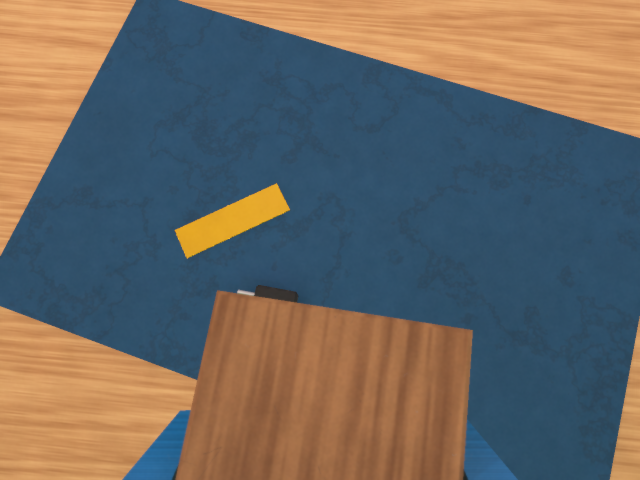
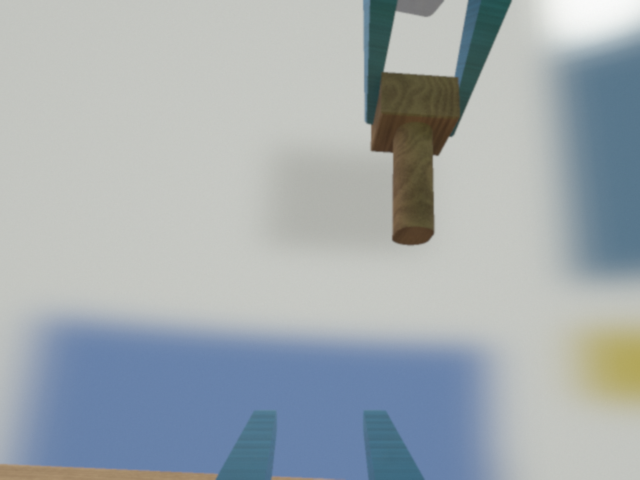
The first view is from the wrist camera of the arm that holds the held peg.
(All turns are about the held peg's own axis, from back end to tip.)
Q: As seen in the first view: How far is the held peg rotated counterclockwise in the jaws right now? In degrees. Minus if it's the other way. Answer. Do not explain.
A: -9
